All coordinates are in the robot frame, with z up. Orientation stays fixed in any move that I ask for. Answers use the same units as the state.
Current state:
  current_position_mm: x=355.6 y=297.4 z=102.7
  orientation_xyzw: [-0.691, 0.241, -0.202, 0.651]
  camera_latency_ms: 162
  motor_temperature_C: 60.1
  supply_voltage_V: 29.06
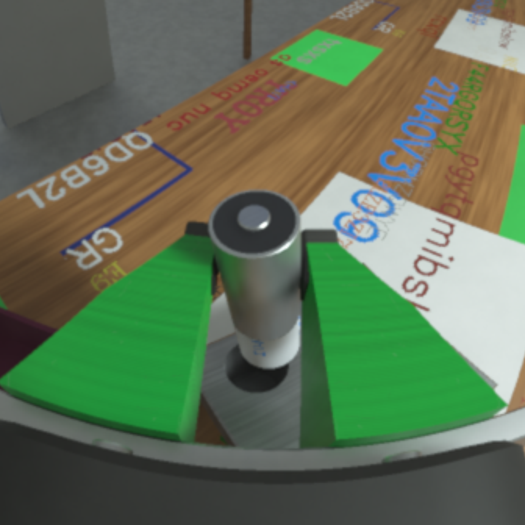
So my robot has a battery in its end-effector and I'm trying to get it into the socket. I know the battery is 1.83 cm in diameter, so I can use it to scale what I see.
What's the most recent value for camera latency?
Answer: 162 ms

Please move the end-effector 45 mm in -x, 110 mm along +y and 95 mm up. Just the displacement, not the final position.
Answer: x=-45.0 y=110.0 z=95.0
